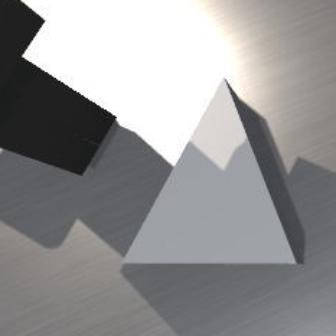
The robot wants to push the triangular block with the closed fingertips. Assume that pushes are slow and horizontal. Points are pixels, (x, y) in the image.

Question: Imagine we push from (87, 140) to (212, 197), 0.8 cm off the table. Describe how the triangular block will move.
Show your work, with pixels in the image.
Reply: In the image, it goes mostly right.
The center of mass is at (223, 201).
The push's line passes through the center of mass.
Pushing right, through the center of mass, slides it with almost no turn.
Answer: It slides along with almost no turn.
